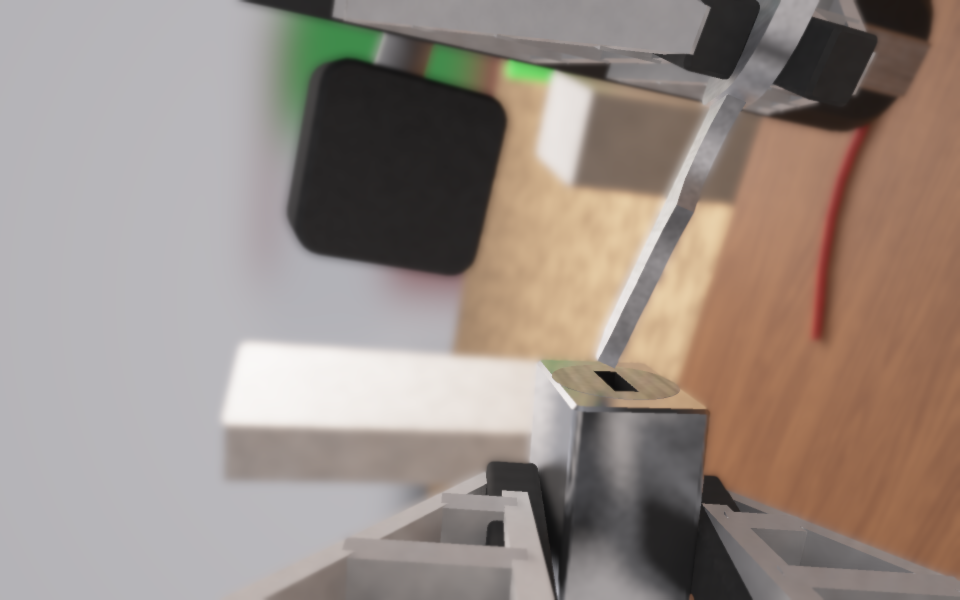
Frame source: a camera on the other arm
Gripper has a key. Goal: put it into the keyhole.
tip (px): (604, 362)
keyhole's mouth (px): (614, 381)
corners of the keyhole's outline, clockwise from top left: (592, 371), (615, 371), (639, 392), (614, 391)
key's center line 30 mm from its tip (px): (731, 97)
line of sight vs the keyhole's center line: 76°
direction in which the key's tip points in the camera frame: [-0.41, 0.91, 0.11]
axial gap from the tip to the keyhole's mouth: 2.0 mm
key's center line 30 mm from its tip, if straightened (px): (630, 69)
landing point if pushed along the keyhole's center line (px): (603, 380)
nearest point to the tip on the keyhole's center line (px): (616, 362)

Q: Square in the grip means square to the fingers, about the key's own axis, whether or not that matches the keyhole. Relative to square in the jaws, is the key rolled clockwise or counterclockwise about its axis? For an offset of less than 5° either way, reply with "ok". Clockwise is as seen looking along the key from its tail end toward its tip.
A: clockwise

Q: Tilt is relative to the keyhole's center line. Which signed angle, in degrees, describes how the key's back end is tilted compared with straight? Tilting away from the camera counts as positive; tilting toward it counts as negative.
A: +6°

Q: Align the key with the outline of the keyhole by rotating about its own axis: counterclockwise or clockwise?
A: counterclockwise

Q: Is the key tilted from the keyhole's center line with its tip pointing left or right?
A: left

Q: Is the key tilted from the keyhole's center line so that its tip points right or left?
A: left
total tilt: 21°
